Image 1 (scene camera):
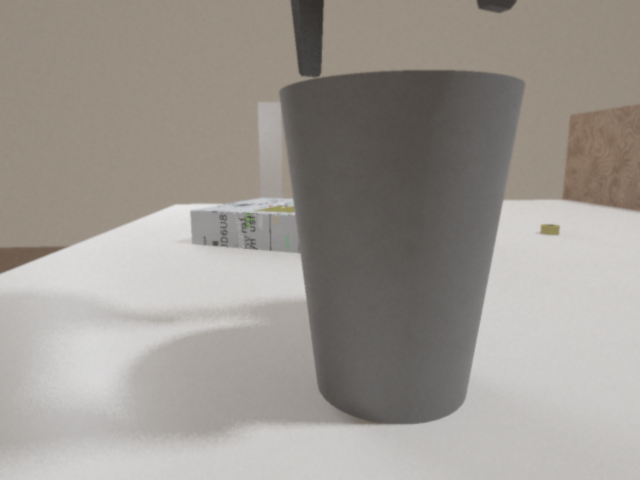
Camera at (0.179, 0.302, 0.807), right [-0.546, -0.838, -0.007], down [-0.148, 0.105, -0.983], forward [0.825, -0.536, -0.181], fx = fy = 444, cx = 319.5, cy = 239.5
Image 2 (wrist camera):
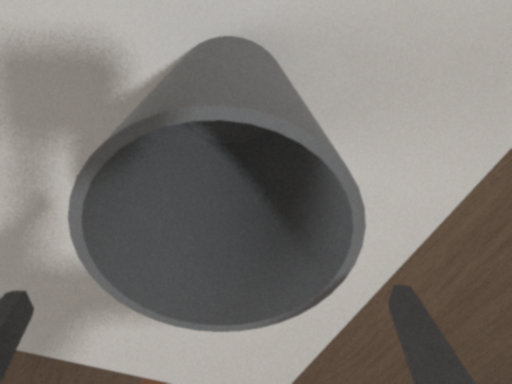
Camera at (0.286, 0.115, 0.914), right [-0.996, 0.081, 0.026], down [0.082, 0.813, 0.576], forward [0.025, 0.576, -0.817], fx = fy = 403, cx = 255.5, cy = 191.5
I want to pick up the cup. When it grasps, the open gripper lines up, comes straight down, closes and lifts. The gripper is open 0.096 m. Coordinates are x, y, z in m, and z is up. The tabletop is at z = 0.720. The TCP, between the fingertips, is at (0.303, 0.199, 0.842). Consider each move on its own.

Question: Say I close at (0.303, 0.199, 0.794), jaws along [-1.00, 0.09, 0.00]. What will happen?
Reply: It's held firmly, and lifts cleanly.

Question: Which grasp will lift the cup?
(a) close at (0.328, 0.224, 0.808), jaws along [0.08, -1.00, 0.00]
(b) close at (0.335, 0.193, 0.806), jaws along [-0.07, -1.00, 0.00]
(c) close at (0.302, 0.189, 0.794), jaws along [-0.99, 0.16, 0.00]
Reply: (c)

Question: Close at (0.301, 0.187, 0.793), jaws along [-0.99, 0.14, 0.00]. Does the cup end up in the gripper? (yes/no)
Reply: yes
